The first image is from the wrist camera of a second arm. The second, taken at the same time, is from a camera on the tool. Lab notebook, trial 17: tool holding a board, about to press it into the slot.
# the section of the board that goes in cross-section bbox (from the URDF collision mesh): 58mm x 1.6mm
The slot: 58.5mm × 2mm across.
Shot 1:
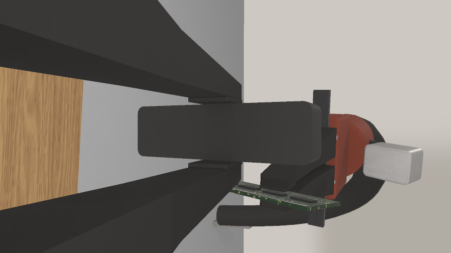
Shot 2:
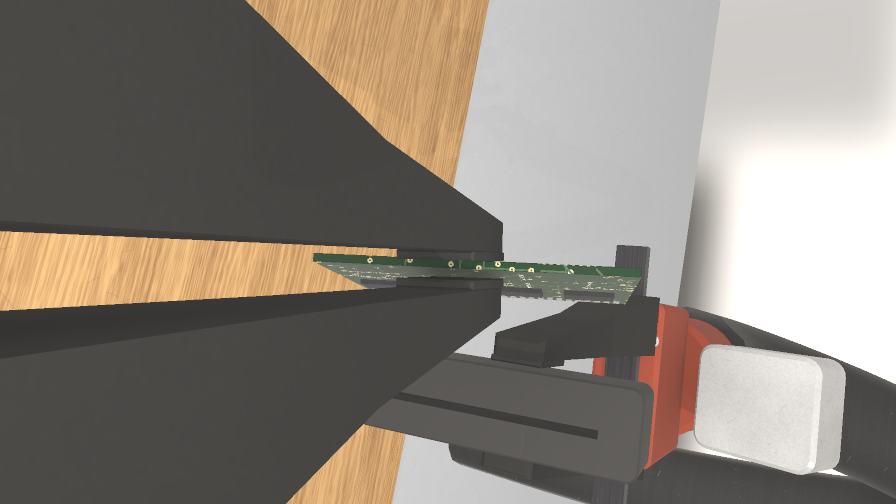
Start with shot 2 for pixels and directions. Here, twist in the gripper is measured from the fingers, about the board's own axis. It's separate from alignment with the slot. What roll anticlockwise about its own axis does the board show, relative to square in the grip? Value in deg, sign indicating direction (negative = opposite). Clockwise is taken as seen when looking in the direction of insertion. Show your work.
Across its leading end, its midline runs from (373, 286) to (620, 300)
Square in the fingers, that would run from (372, 288) to (620, 297)
So it's rolled about 1° clockwise
So: -1
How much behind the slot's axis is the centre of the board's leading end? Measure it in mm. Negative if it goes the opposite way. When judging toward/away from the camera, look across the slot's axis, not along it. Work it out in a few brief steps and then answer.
Shot 2: leading end at (492, 293), slot at (475, 410)
Shot 1: leading end at (244, 194), slot at (225, 128)
Let g be the gap along the axis, d the offset away from shot 2's camera, and s the offset downward in shot 2
s ≈ -26.4 mm
In shot 2 it looks -11.4 mm out along the axis: 0.4 g + 0.9 d + 0.2 s = -11.4
In shot 1 it looks 7.8 mm out along the axis: 0.46 g - 0.86 d + 0.22 s = 7.8
Solving: g = 9.2 mm, d = -10.9 mm
So: -10.9
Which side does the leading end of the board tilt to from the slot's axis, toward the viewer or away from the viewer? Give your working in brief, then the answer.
Leading end at (492, 293)
30 mm back along its center line: (472, 268)
If it were straight, that would be at (434, 285)
The difference has a component of 37.4 px toward the viewer
At about 5.05 px/mm, that's 37.4 / 5.05 = 7.4 mm
Its rear end leans asin(7.4 / 30) = 14° that way, so its leading end points away from the viewer
So: away
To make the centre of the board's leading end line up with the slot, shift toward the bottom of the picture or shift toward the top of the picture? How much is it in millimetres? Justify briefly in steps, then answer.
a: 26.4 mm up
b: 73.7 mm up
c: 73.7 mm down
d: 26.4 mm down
Leading end at (492, 293), slot at (475, 410)
Gap along the axis ≈ 9.3 mm
Pushed straight in, it lands at (505, 295)
Its miss has a component of 112.0 px toward the top of the picture
Scale that way ≈ 4.24 px/mm
Offset = 112.0 / 4.24 = 26.4 mm
So: d
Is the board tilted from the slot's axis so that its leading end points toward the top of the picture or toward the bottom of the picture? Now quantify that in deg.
4° down
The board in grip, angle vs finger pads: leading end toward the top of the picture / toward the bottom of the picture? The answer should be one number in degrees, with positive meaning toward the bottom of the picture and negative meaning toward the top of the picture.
11
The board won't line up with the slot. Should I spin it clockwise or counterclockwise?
Spin it 4° clockwise.
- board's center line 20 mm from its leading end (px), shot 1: (269, 192)
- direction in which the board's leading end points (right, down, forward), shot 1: [-0.64, -0.13, -0.76]
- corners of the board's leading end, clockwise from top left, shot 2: (373, 283), (621, 296), (620, 304), (372, 289)
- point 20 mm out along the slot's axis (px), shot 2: (439, 422)
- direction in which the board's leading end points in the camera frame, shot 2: [0.19, 0.21, 0.96]
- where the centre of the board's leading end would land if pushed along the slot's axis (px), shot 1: (235, 198)
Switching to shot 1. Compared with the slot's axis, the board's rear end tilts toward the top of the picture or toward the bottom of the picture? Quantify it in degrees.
10° down
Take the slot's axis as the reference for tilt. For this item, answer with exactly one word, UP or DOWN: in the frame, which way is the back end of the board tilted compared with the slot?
DOWN
